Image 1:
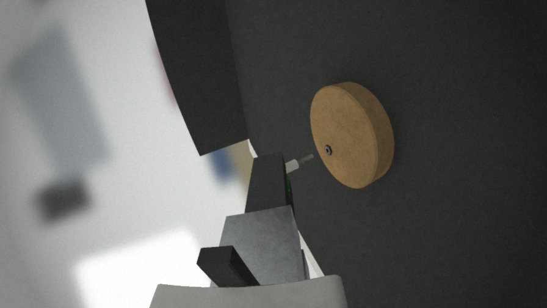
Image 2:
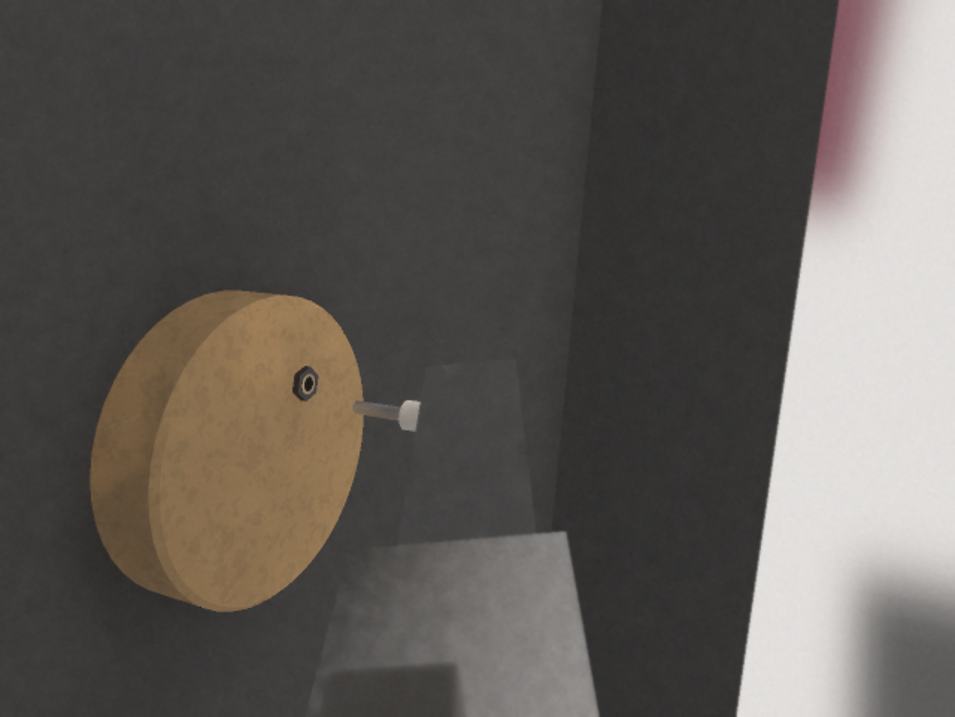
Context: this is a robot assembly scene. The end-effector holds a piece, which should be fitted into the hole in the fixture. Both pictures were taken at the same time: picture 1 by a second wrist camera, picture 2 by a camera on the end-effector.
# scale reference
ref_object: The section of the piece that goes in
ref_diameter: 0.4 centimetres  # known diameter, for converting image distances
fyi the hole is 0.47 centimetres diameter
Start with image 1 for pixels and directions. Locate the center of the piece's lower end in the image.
(312, 155)
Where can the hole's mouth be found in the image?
(327, 150)
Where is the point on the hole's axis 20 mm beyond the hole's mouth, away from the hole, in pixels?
(310, 157)
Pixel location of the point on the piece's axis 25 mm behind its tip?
(289, 166)
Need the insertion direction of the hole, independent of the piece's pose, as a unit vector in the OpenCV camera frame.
[0.91, -0.34, 0.24]
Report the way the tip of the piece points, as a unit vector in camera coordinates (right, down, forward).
[0.88, -0.39, 0.26]
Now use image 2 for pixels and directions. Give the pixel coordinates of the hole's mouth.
(308, 384)
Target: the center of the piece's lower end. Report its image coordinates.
(355, 407)
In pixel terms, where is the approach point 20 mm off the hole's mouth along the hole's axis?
(363, 392)
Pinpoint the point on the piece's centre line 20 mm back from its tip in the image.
(412, 415)
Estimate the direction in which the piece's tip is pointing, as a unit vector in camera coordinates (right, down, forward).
[-0.91, -0.10, 0.41]
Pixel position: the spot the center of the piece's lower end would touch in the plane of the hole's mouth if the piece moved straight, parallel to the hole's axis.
(303, 398)
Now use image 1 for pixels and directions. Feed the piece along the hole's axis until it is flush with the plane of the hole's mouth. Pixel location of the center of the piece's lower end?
(329, 148)
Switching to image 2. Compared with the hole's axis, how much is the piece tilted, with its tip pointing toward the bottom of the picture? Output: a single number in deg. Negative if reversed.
1
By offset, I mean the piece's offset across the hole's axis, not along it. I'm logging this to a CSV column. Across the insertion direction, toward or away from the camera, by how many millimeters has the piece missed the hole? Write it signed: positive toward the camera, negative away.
1.2
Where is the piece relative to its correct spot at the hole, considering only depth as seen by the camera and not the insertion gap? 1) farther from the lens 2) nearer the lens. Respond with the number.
2
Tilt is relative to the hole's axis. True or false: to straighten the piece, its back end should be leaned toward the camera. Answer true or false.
false
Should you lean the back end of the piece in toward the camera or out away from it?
away
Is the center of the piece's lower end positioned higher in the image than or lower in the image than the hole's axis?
Lower
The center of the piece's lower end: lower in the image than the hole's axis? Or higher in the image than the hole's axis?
Lower
